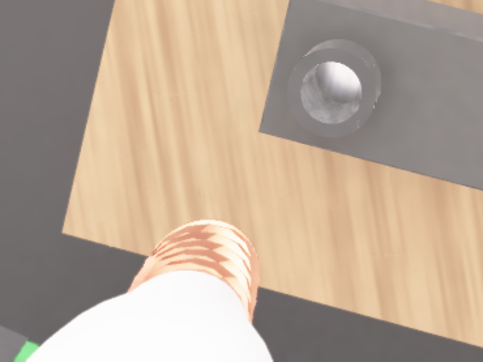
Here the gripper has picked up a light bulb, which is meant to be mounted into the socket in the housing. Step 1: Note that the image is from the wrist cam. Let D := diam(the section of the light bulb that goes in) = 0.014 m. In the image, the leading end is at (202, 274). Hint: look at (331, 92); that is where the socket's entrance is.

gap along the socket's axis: 70.6 mm
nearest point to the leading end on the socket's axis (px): (194, 284)
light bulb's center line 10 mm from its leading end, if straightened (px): (161, 332)
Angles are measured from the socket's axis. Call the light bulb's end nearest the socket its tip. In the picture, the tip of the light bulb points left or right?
left
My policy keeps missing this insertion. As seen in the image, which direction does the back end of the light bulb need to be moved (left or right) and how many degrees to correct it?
Left, 14 degrees
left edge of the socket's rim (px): (300, 92)
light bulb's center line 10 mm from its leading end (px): (185, 321)
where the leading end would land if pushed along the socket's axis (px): (335, 87)
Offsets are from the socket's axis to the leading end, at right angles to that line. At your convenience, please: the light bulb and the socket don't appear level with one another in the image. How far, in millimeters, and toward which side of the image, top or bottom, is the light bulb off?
Toward the top, 1.3 mm
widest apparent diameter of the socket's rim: 62 px
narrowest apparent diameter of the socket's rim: 61 px
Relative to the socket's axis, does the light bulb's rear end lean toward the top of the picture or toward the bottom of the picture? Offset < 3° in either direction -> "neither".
up
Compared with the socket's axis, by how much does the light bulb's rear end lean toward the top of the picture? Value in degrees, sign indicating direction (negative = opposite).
6
